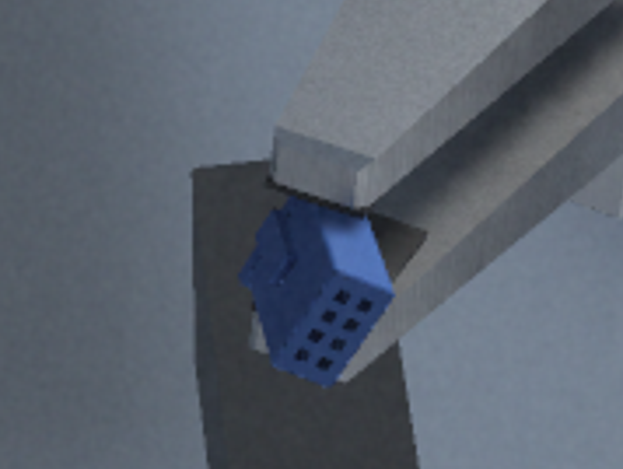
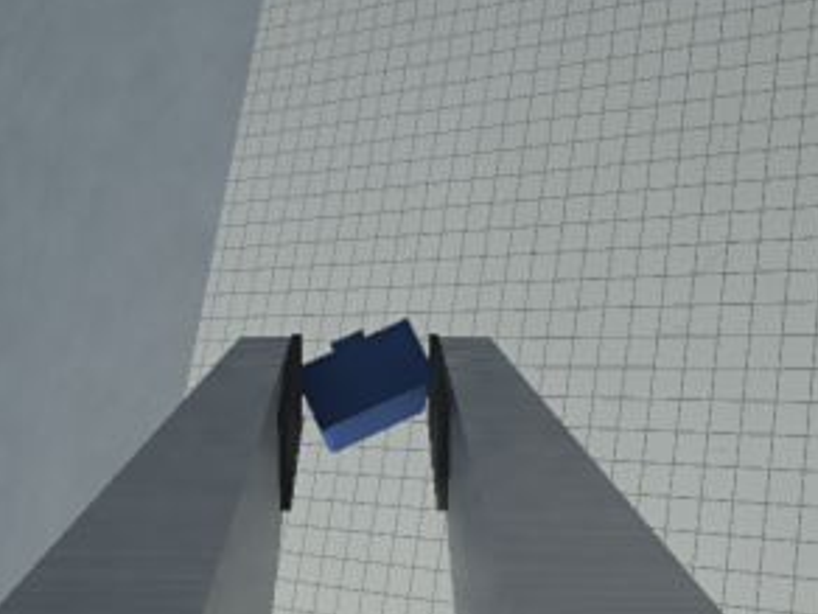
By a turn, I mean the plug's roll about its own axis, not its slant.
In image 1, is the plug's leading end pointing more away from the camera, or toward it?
Toward
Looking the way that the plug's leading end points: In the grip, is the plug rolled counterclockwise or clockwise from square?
Counterclockwise
